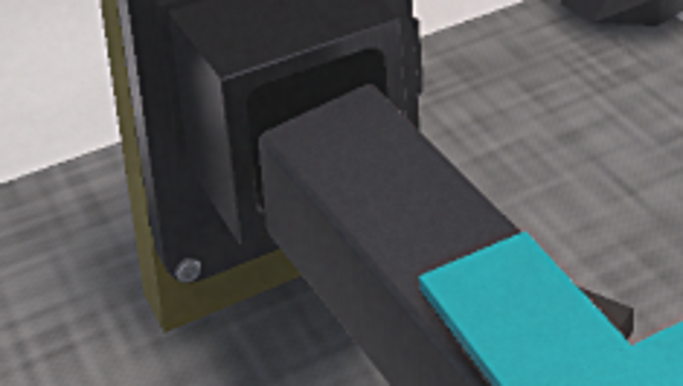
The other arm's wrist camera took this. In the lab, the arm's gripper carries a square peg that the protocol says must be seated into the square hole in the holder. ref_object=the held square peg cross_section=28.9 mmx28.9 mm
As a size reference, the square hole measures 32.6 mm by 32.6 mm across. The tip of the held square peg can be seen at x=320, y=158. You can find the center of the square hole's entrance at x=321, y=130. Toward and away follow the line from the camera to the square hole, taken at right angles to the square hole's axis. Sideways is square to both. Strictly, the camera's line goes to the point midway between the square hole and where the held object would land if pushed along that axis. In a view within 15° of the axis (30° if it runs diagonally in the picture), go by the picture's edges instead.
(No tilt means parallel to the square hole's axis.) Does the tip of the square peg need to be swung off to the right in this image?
Yes.
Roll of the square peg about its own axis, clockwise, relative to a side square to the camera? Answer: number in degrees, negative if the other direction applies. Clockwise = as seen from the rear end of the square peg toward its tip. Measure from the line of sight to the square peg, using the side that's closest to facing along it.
27
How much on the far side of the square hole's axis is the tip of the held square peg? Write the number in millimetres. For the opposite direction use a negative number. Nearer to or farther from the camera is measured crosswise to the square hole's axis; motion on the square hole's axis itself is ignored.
0.3
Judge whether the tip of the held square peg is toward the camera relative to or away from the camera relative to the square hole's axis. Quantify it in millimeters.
0.3 mm away
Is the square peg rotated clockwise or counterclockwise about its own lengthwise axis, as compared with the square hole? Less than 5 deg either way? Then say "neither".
neither
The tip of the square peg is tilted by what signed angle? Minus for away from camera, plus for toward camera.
+8°
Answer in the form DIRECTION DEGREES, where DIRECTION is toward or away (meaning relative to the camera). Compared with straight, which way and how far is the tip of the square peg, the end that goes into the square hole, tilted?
toward 8
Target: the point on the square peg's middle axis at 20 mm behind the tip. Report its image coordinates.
x=369, y=212
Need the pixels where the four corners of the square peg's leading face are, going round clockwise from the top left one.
x=258, y=135, x=374, y=81, x=378, y=179, x=267, y=236
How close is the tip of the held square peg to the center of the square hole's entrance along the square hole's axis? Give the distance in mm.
6.5 mm
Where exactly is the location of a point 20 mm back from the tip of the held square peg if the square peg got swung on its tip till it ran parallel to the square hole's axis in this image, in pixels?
x=361, y=208
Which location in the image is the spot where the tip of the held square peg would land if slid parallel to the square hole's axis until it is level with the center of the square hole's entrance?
x=308, y=143
